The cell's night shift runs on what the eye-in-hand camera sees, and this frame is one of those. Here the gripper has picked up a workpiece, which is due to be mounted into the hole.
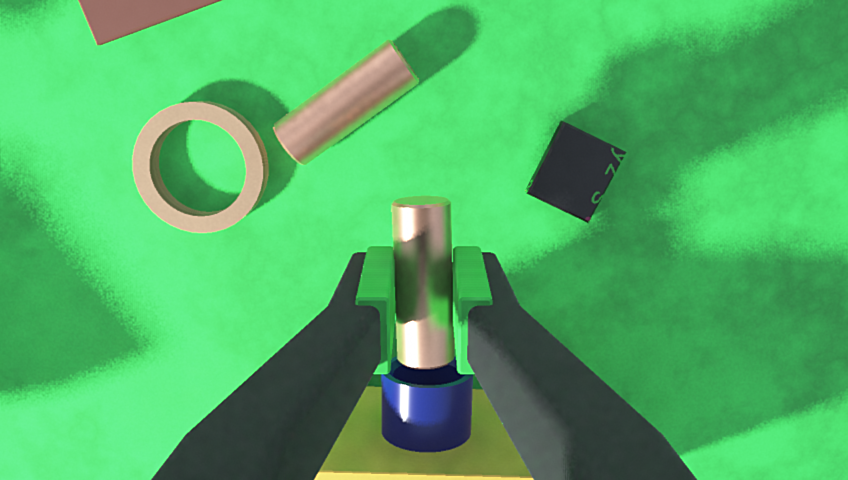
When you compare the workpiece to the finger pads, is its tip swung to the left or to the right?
Right
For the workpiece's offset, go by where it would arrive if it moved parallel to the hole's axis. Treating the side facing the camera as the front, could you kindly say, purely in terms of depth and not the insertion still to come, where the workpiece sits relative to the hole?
In front of it
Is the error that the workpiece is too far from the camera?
No
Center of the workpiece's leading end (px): (426, 358)
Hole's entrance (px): (427, 369)
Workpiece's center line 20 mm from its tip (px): (423, 269)
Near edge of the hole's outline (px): (427, 383)
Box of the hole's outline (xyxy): [393, 356, 461, 383]
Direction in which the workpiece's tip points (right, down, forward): [0.03, 0.97, 0.22]
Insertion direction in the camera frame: [-0.02, 0.98, 0.22]
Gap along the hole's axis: 0.45 cm
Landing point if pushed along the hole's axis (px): (425, 378)
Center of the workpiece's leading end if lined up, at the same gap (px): (427, 350)
